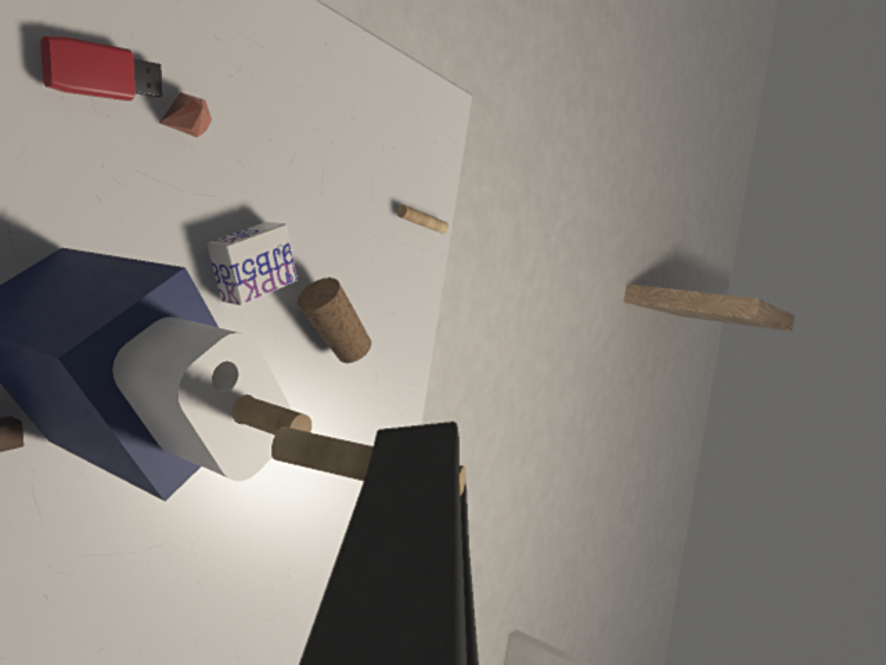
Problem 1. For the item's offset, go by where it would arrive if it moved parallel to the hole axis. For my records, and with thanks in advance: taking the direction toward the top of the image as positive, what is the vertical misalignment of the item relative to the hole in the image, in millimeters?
-11.0 mm

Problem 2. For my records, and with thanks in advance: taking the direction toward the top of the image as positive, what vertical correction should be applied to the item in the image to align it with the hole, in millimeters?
+11.0 mm

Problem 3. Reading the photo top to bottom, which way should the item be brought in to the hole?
Toward the top

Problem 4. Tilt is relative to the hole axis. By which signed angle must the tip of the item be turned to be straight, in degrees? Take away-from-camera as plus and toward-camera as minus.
+19.9°

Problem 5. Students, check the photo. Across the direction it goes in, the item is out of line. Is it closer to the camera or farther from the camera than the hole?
Closer

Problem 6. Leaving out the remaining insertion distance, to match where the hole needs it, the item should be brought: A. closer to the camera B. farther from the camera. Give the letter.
B

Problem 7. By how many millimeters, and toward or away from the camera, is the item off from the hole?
9.1 mm toward the camera.
